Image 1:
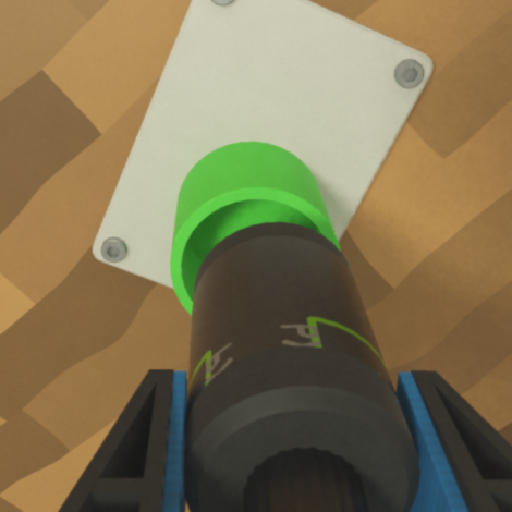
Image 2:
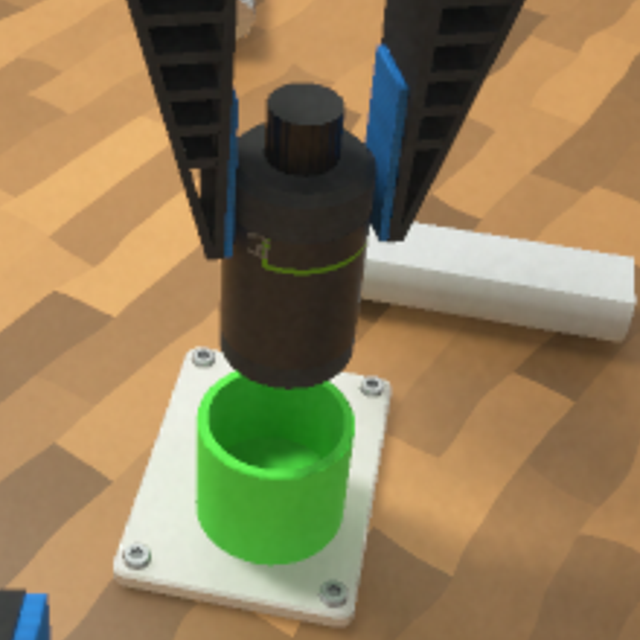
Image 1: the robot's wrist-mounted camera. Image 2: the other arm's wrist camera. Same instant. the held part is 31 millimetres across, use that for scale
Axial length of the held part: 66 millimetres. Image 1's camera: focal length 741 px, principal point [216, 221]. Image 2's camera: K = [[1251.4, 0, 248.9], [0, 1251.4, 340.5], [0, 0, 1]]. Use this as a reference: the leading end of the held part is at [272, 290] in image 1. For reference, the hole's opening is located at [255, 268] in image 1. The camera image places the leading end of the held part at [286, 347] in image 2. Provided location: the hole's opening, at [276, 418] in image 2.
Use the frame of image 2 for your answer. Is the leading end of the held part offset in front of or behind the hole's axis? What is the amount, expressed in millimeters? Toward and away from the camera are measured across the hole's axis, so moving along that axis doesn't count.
behind, 5.2 mm
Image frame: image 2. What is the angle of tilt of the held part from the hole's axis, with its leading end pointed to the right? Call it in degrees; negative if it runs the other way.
0.0
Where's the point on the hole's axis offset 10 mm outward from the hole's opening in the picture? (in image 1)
[258, 290]
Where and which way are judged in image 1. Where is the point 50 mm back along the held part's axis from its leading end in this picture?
[299, 473]
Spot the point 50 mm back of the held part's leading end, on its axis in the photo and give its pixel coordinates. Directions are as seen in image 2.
[300, 169]
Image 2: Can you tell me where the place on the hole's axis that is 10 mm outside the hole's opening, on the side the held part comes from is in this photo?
[278, 388]
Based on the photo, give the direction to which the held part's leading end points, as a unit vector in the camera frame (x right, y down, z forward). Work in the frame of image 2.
[-0.04, 0.73, 0.68]
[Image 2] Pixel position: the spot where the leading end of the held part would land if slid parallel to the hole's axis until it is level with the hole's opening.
[281, 402]
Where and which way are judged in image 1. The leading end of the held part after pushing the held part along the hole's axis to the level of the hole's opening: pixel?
[266, 249]
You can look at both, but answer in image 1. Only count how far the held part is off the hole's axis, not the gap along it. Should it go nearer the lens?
No
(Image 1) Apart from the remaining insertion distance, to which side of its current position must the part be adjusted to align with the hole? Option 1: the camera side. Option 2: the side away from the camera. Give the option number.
2
